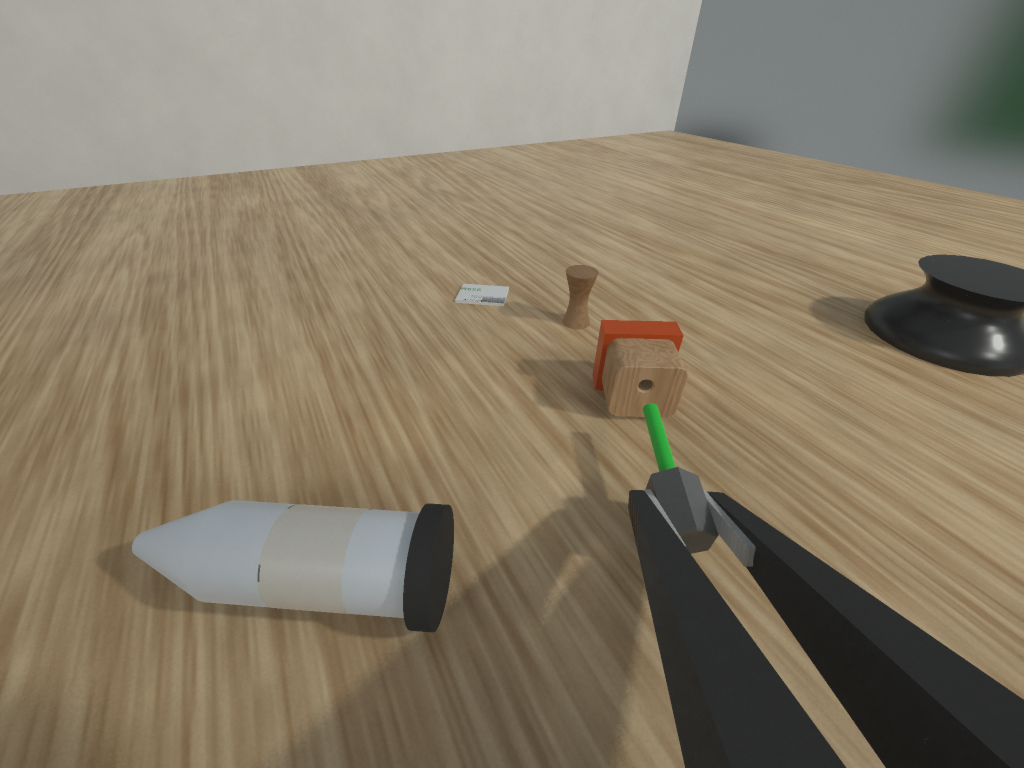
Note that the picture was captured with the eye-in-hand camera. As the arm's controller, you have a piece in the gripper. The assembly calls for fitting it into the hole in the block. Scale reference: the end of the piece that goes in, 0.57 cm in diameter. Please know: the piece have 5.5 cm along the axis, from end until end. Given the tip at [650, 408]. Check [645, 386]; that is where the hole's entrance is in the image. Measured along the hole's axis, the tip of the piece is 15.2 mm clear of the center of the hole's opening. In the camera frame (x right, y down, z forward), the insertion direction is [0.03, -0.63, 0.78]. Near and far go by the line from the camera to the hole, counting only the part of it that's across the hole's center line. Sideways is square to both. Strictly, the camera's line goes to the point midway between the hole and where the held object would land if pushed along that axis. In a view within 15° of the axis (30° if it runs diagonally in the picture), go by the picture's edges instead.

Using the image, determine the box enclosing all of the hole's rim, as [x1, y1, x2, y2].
[638, 380, 652, 391]

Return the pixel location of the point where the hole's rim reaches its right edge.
[652, 384]

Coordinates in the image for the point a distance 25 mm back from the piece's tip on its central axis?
[665, 460]

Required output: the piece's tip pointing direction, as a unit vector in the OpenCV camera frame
[0.03, -0.69, 0.73]

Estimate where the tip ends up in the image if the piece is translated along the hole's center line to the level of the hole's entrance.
[642, 383]

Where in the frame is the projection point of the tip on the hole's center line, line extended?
[654, 410]

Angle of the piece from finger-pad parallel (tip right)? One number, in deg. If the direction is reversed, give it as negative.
0

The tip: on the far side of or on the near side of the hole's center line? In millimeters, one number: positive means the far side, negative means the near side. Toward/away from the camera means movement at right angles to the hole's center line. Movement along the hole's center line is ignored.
-2

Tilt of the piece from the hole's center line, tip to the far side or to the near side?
near side

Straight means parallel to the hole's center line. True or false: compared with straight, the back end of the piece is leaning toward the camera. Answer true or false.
false

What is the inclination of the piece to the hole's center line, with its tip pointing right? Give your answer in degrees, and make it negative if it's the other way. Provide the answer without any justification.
2

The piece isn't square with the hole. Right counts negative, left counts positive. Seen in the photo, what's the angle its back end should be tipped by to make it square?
-2°
